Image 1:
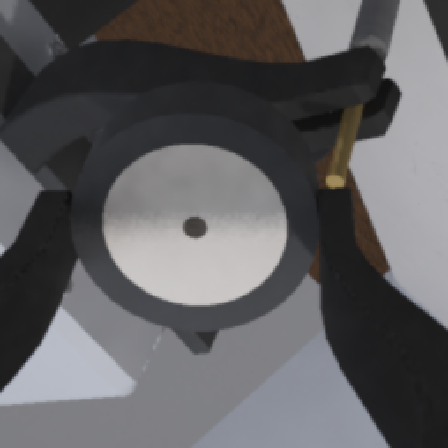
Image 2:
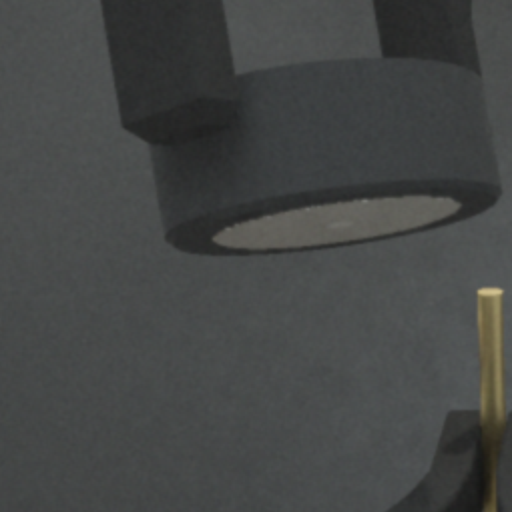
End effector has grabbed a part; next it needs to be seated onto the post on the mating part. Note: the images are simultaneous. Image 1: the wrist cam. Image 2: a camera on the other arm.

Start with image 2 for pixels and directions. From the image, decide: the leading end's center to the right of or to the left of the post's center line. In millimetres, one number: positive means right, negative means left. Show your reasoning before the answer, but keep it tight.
Leading end at [339, 224], post at [490, 291]
Gap along the axis ≈ 11.6 mm
Pushed straight on, it lands at [345, 321]
Its miss has a component of 145.0 px left
Scale that way ≈ 8.22 px/mm
Offset = 145.0 / 8.22 = 17.6 mm
So: -17.6
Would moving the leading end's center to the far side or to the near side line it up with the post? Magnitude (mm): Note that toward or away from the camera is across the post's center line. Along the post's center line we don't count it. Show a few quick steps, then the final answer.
Image 2: leading end at [339, 224], post at [490, 291]
Image 1: leading end at [203, 187], post at [335, 181]
Let g be the gap along the axis, d the offset away from image 2's camera, and s the offset to the right in image 2
s ≈ -17.6 mm
In image 2 it looks 8.1 mm out along the axis: 0.97 g + 0.25 d + 0.01 s = 8.1
In image 1 it looks 6.3 mm out along the axis: 0.71 g - 0.53 d + 0.46 s = 6.3
Solving: g = 11.5 mm, d = -11.7 mm
So: 11.7 mm to the far side
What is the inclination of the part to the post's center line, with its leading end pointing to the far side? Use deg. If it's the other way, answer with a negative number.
-20
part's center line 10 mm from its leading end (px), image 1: [197, 216]
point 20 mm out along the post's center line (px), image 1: [313, 267]
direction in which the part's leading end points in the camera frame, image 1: [-0.02, -0.43, 0.90]
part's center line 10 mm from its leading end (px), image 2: [325, 139]
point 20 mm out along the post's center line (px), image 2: [485, 136]
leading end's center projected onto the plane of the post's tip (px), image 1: [220, 141]
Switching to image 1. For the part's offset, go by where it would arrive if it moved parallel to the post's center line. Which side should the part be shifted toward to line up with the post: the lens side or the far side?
the far side
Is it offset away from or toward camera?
Toward
